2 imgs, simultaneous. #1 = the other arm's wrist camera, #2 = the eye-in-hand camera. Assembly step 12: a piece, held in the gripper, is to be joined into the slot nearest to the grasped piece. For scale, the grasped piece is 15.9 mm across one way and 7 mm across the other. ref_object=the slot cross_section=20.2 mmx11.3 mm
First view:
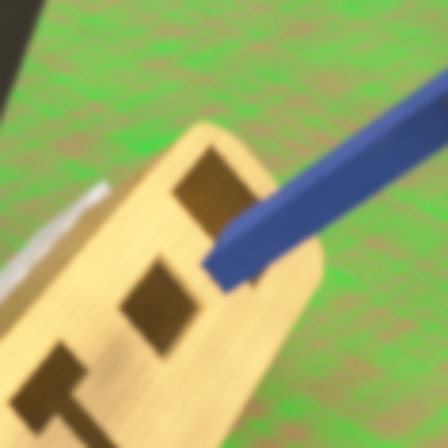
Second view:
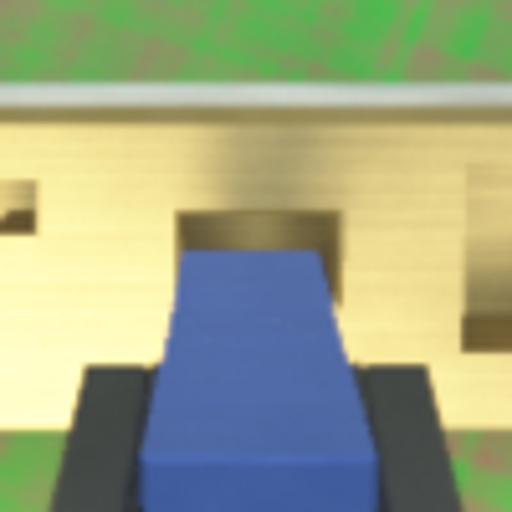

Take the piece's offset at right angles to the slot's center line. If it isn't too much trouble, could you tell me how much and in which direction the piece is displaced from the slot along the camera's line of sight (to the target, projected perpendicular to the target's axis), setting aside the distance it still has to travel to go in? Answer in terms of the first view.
1 mm toward the camera
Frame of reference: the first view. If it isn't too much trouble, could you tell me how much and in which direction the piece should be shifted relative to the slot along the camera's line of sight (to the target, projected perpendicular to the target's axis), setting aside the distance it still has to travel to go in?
1 mm away from the camera
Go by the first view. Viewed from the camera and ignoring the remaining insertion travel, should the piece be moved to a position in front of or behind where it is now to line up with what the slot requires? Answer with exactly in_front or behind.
behind
